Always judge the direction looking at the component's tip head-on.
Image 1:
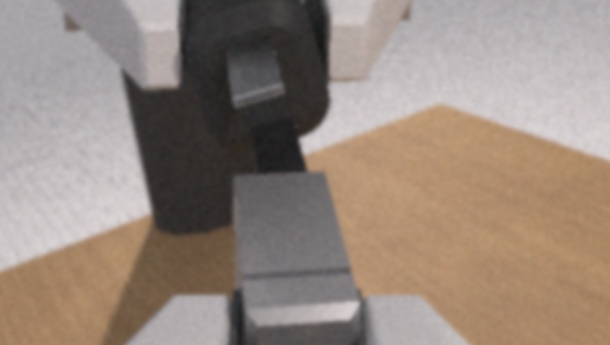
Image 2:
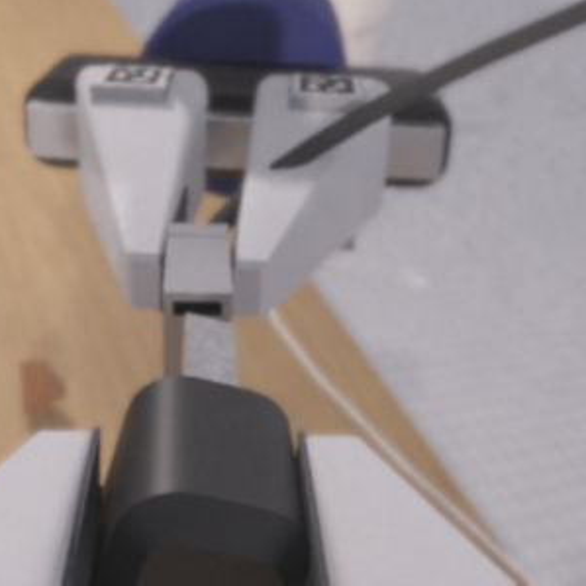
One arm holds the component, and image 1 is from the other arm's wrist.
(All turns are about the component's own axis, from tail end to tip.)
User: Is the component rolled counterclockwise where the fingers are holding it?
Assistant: yes
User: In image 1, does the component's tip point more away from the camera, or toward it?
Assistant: toward
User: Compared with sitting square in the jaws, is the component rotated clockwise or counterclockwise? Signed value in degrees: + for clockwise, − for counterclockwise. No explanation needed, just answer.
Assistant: -15.1
